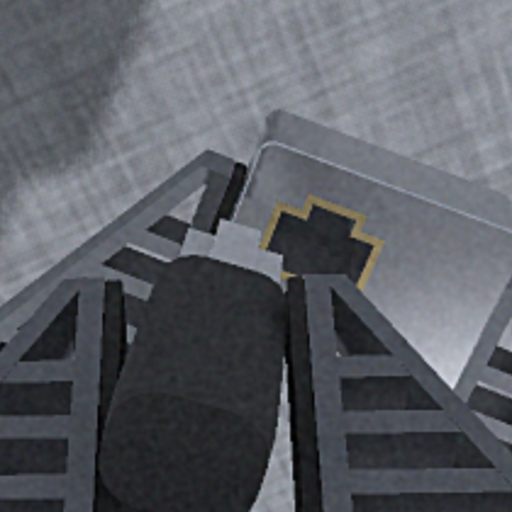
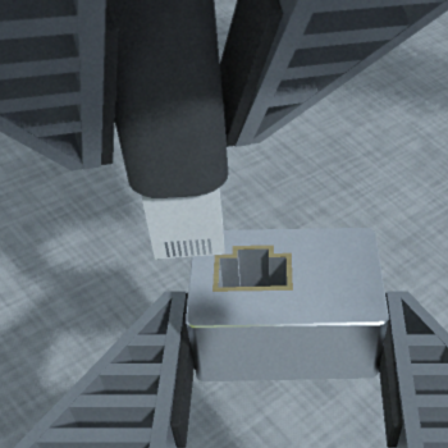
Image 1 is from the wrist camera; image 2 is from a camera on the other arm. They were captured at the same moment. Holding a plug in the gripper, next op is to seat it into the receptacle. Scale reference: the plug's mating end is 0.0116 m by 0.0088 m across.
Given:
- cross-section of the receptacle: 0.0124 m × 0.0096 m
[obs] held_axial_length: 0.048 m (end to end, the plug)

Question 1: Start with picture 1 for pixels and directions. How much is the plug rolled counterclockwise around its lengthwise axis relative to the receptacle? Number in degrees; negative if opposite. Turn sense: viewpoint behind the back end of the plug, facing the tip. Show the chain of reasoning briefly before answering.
Across its tip, its midline runs from [181, 252] to [275, 279]
Matched to the receptacle, that would run from [182, 249] to [273, 282]
So it's rolled about 4° counterclockwise
Answer: +4
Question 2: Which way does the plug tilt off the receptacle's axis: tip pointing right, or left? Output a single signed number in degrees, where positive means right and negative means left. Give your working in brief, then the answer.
Tip at [228, 266]
30 mm back along its center line: [203, 371]
If it were straight, that would be at [203, 371]
The difference has a component of 0.0 px right
At about 10.13 px/mm, that's 0.0 / 10.13 = 0.0 mm
Its back end leans asin(0.0 / 30) = 0° that way
Answer: 0
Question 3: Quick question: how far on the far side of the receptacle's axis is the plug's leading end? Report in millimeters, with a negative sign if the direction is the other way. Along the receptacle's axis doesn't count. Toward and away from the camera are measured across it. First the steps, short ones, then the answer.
Picture 1: tip at [228, 266], receptacle at [317, 253]
Picture 2: tip at [189, 243], receptacle at [252, 272]
Let g be the gap along the axis, d the offset away from picture 1's camera, and s the offset to the right in picture 1
s ≈ -10.5 mm
In picture 1 it looks 1.9 mm out along the axis: 0.34 g + 0.94 d + 0.09 s = 1.9
In picture 2 it looks 5.3 mm out along the axis: 0.69 g - 0.71 d + 0.13 s = 5.3
Solving: g = 9.3 mm, d = -0.3 mm
Answer: -0.3
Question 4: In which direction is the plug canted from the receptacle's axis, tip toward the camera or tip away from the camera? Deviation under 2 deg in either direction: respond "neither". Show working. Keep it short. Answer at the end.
Tip at [228, 266]
30 mm back along its center line: [203, 371]
If it were straight, that would be at [203, 371]
The difference has a component of 0.0 px away from the camera
At about 9.12 px/mm, that's 0.0 / 9.12 = 0.0 mm
Its back end leans asin(0.0 / 30) = 0° that way
Answer: neither
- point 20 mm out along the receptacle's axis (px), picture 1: [313, 314]
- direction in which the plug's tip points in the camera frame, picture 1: [0.10, -0.44, 0.89]
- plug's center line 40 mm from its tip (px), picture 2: [154, 9]
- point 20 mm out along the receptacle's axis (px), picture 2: [248, 185]
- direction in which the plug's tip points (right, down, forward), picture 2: [0.00, 0.63, 0.78]
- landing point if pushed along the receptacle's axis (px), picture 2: [195, 281]
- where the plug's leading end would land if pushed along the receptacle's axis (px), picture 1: [234, 240]
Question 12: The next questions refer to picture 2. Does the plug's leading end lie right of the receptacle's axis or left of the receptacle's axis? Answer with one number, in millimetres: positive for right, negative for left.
-10.5
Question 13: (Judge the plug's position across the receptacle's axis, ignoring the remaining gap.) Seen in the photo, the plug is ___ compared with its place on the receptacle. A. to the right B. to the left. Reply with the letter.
B
